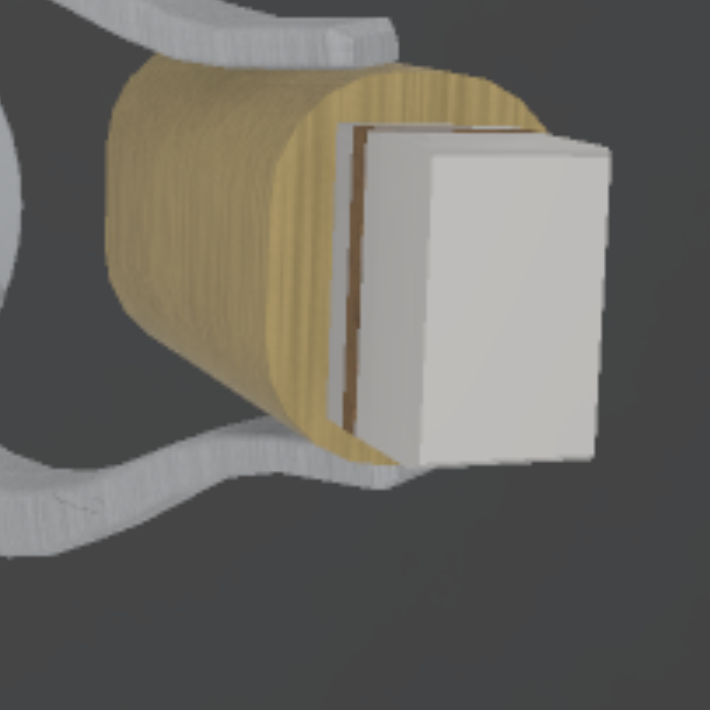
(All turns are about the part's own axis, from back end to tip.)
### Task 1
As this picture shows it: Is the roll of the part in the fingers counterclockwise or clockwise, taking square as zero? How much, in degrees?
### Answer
clockwise, 9°
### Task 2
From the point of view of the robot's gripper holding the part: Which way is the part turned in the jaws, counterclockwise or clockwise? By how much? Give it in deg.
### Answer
counterclockwise, 9°
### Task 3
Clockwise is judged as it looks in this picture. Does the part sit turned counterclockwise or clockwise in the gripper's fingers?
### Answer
clockwise
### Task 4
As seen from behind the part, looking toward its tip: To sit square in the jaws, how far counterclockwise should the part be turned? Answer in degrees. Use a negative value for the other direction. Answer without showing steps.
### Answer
-9
